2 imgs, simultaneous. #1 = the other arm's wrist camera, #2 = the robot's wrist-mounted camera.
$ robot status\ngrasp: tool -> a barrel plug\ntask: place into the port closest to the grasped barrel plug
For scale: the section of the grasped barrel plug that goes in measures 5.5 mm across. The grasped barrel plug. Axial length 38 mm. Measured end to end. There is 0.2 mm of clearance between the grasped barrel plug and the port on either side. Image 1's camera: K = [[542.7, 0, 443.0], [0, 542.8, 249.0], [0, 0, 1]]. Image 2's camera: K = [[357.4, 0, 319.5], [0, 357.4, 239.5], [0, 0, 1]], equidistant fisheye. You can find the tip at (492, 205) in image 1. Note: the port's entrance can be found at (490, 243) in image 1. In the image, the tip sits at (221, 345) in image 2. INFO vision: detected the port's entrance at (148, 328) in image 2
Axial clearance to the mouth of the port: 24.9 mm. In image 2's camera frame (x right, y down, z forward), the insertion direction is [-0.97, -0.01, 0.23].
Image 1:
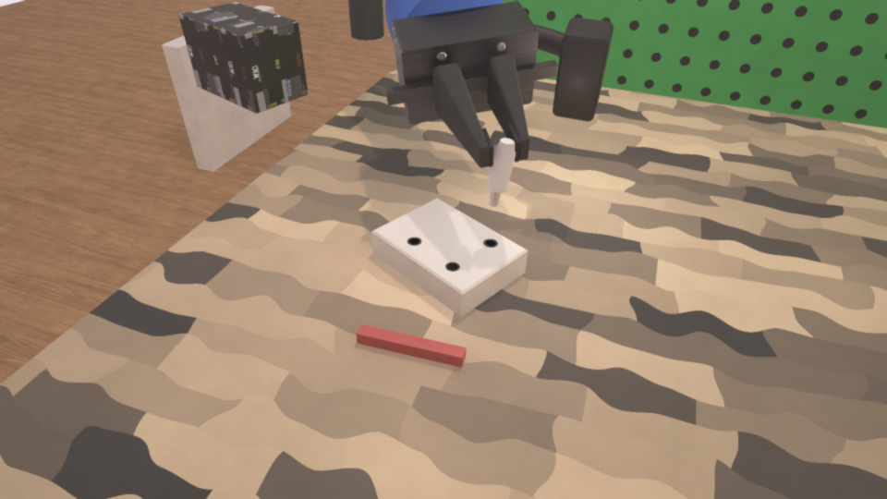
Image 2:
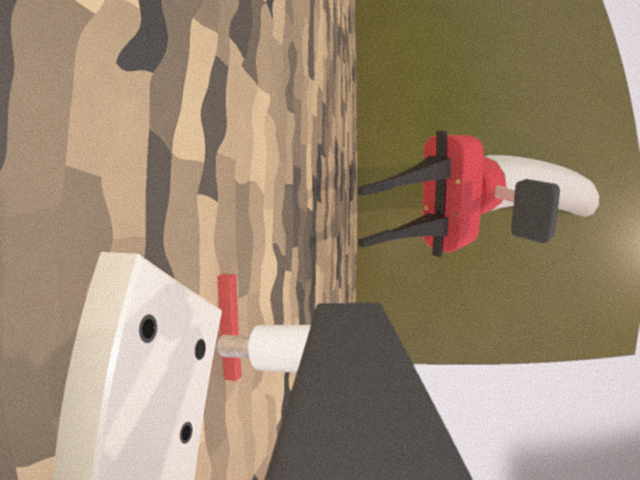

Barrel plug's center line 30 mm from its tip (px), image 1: (504, 155)
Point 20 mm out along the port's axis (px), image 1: (493, 214)
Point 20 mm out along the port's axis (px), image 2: (206, 338)
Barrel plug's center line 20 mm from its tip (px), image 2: (295, 348)
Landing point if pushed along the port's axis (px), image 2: (146, 332)
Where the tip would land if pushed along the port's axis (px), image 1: (489, 241)

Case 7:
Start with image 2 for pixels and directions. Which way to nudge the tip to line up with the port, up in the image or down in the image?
Up

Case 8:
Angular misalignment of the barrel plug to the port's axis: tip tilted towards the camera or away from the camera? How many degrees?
Away, 6°

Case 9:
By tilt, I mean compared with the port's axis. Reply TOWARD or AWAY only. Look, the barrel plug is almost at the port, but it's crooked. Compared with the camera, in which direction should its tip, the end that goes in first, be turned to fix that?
TOWARD

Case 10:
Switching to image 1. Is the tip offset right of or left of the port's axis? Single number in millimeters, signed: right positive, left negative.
-0.7

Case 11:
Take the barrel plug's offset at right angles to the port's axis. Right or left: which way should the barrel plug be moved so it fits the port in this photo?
right
